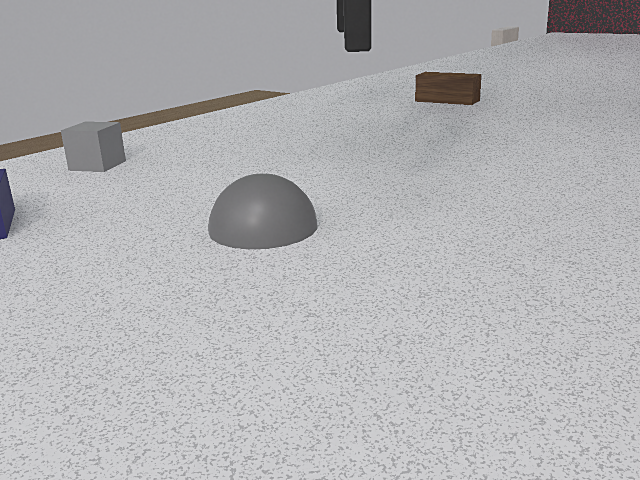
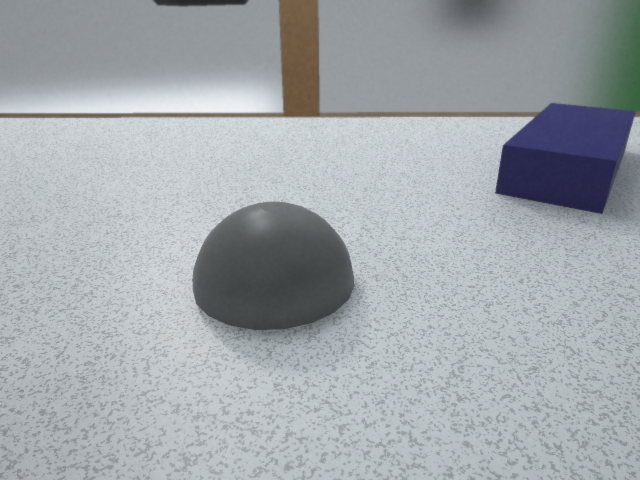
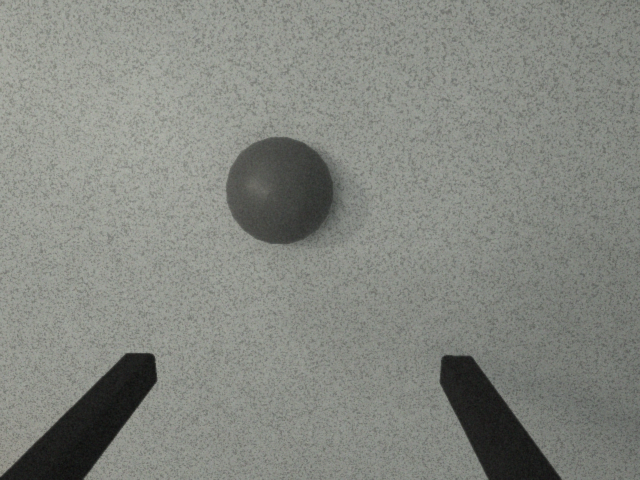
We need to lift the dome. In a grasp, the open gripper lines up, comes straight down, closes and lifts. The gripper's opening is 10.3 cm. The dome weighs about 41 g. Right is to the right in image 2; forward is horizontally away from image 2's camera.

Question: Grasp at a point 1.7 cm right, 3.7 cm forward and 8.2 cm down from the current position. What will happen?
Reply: It slips out of the fingers as they lift.
